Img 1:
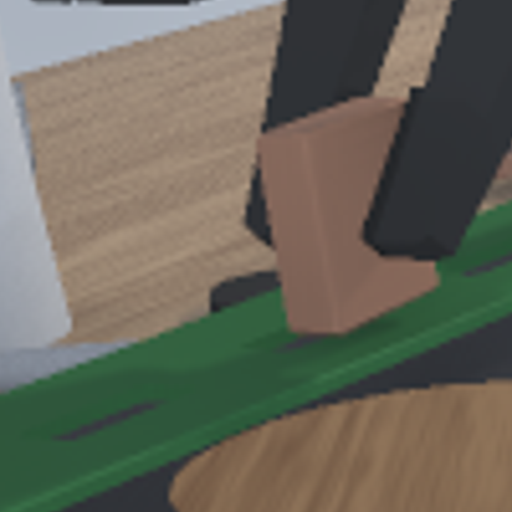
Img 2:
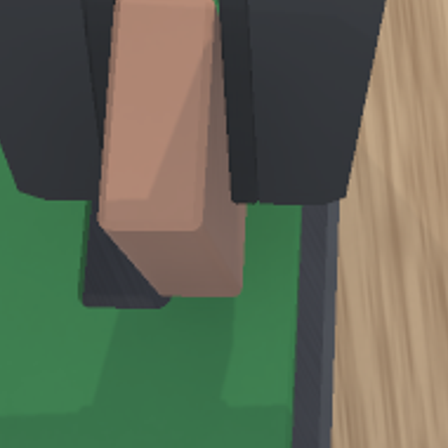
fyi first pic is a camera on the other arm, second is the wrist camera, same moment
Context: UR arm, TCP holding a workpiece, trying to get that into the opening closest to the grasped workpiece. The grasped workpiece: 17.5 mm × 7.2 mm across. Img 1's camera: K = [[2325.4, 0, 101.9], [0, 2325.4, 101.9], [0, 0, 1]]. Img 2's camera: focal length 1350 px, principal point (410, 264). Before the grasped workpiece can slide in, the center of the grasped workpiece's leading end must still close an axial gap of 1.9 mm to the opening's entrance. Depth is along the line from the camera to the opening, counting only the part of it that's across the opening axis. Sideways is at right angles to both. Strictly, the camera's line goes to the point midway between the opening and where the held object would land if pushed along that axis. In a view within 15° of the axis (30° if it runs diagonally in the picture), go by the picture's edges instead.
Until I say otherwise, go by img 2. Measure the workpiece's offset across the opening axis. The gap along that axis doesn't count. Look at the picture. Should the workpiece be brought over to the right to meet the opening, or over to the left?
left

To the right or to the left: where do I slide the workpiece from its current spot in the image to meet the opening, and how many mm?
To the left, 5.7 mm

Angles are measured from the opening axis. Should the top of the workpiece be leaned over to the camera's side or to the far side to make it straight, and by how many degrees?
To the far side, 2 degrees.

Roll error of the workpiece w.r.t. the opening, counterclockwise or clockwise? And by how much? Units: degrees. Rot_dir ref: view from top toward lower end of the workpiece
0 degrees

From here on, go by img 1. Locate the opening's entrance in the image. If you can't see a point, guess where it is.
(319, 326)

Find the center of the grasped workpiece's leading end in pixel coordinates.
(365, 311)

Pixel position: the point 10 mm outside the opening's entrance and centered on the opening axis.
(305, 236)

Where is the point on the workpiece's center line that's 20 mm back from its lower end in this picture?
(332, 127)

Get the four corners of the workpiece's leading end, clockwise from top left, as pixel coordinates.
(294, 333), (390, 288), (434, 290), (338, 336)

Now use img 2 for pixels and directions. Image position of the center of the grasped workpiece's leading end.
(205, 197)

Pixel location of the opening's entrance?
(132, 205)

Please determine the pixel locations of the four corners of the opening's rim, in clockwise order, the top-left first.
(94, 106), (185, 107), (171, 309), (76, 307)

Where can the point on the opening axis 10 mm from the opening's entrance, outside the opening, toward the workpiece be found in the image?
(104, 163)

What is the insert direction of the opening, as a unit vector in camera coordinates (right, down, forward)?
[0.02, 0.29, 0.96]

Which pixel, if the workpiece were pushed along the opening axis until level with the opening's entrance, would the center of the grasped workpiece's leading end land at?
(208, 204)

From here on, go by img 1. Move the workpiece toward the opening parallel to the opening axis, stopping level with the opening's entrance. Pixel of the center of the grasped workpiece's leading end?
(368, 329)

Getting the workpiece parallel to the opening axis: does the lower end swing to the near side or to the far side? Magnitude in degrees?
Near side, 2 degrees

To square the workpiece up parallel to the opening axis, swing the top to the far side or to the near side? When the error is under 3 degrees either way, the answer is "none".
none
